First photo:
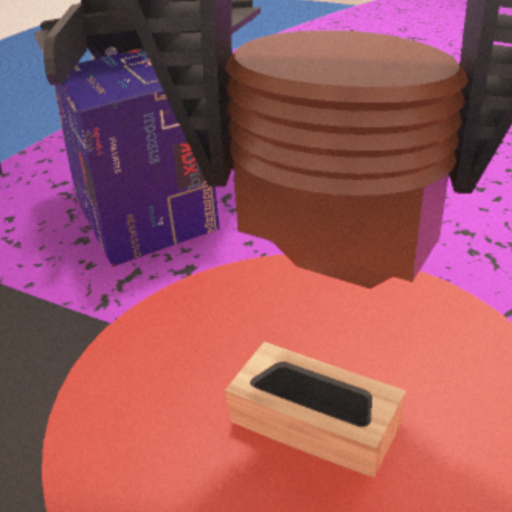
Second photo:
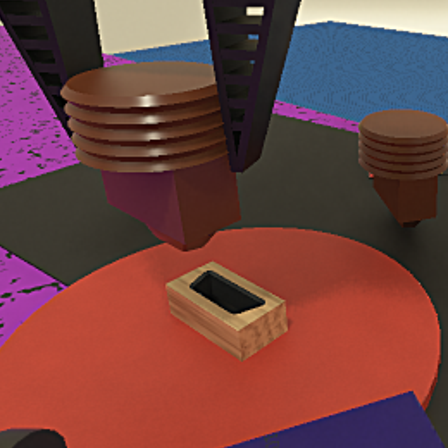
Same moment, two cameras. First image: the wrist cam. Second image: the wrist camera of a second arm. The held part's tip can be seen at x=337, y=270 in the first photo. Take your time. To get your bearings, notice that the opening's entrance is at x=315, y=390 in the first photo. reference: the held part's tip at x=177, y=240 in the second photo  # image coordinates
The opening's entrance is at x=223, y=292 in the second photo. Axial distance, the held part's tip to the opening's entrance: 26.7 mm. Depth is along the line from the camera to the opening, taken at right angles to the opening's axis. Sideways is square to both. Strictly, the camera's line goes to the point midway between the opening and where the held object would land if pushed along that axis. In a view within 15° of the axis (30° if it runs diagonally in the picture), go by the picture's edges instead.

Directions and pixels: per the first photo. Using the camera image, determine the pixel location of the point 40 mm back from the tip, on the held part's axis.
x=343, y=102
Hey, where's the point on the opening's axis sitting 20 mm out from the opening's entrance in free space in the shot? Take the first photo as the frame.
x=313, y=329
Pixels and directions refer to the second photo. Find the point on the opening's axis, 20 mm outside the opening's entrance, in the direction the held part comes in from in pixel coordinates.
x=216, y=241
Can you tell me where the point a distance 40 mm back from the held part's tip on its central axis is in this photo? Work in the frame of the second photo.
x=155, y=112
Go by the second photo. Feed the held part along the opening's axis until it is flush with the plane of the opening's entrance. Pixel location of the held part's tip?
x=190, y=312
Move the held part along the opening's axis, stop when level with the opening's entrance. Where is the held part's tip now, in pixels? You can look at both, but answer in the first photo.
x=336, y=355
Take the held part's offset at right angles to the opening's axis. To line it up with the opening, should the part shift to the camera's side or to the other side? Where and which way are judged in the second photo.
the other side
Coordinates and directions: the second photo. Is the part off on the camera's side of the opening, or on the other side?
the camera's side
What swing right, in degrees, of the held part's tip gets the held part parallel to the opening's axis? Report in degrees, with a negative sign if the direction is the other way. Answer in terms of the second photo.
0
